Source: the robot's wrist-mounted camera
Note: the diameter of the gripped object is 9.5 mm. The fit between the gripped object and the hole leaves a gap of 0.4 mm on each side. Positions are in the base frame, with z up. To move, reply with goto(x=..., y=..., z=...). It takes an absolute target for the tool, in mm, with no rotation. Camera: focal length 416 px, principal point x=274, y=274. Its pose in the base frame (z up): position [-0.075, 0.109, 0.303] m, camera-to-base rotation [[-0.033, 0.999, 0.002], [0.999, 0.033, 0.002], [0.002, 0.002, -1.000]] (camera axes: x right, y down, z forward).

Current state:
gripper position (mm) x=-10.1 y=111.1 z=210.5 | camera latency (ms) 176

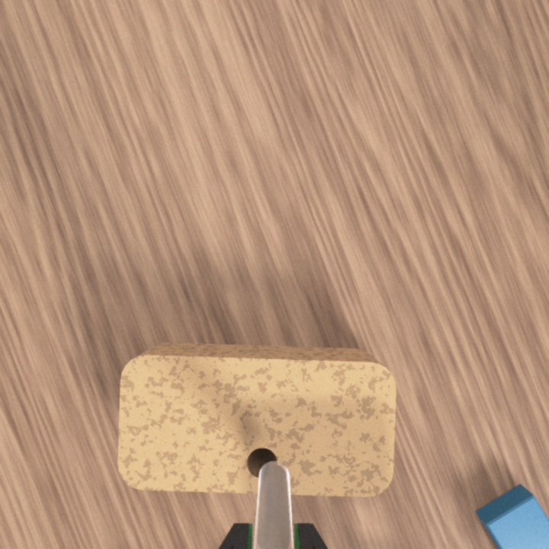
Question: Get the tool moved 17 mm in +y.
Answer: goto(x=-10.1, y=128.1, z=210.5)
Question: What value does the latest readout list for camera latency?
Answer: 176 ms
